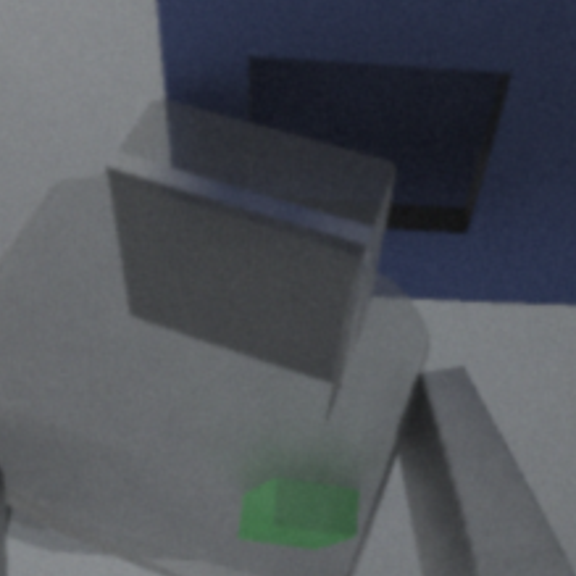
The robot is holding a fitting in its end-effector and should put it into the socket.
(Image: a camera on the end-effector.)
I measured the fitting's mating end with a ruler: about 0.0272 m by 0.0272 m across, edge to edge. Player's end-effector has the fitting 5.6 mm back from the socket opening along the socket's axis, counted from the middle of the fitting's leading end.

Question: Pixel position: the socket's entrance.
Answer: (369, 154)
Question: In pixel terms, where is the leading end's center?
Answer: (270, 208)
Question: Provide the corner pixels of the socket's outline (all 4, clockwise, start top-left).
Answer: (248, 55), (512, 72), (467, 234), (248, 220)
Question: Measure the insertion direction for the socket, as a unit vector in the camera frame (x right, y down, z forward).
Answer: [0.13, -0.68, 0.72]
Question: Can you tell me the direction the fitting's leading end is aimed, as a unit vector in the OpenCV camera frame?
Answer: [0.39, -0.62, 0.68]
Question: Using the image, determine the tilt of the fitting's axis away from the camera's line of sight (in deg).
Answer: 52°
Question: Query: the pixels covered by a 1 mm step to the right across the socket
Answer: 8.6
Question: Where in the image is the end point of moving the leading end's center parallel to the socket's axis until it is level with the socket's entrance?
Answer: (274, 172)
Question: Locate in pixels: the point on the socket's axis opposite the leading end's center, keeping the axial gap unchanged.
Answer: (369, 190)
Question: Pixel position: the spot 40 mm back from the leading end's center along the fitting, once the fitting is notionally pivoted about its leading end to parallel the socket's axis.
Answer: (231, 543)
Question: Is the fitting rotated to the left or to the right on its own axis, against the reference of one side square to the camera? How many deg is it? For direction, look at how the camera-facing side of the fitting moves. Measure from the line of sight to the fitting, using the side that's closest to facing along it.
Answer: left, 15°
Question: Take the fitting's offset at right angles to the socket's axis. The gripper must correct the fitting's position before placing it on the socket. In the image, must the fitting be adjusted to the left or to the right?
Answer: To the right
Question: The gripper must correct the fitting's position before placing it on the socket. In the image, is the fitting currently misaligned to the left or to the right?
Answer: To the left
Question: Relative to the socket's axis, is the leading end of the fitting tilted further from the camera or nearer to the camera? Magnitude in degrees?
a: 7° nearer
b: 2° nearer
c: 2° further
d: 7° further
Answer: c
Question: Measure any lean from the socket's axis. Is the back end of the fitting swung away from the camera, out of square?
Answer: No
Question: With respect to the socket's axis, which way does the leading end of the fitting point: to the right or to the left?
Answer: right
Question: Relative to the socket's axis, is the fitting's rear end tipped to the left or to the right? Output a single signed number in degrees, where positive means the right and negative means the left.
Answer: -16
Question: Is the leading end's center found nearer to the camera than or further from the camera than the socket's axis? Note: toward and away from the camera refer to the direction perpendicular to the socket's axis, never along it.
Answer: further
